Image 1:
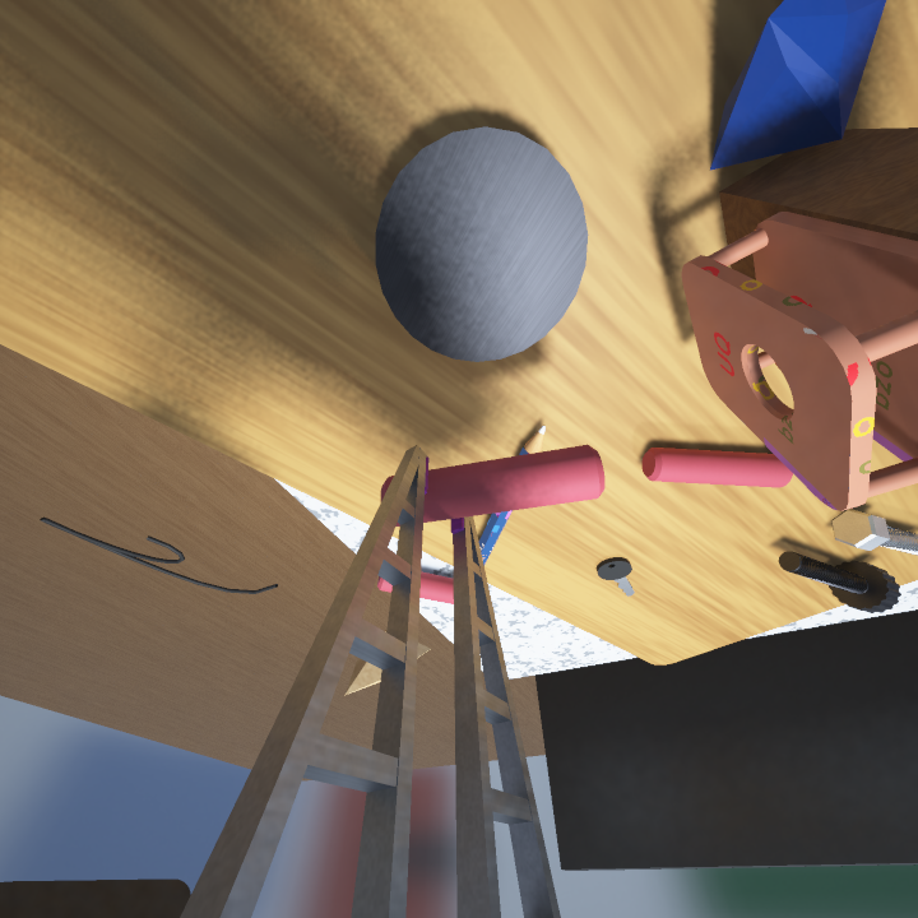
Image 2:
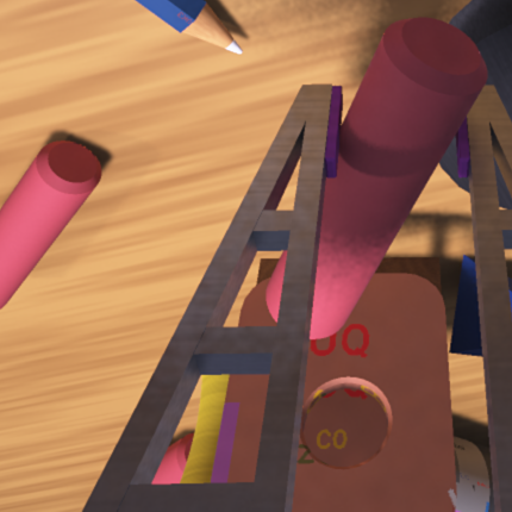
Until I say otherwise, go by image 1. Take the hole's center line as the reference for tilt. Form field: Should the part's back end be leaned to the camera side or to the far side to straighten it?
The back end should be leaned 14° to the far side.
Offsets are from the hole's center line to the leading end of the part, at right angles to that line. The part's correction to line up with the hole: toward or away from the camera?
Toward
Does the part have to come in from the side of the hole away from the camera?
Yes
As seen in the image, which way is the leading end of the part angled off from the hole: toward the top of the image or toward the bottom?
bottom
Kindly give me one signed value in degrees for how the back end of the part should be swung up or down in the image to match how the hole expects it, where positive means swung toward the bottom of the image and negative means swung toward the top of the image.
+14°
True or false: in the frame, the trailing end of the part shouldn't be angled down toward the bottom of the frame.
False
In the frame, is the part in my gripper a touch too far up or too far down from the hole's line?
down
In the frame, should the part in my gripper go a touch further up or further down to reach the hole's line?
up
